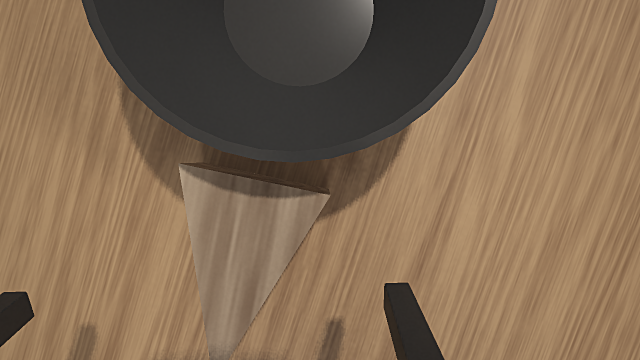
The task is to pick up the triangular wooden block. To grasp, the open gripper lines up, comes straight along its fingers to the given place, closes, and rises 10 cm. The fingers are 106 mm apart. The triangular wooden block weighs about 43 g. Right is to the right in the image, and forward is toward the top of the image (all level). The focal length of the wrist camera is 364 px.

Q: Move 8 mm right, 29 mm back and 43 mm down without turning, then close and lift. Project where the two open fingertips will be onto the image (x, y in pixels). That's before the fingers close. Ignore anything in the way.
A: (134, 330) and (384, 324)

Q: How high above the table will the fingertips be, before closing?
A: 18 mm

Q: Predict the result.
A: It's held firmly, and lifts cleanly.
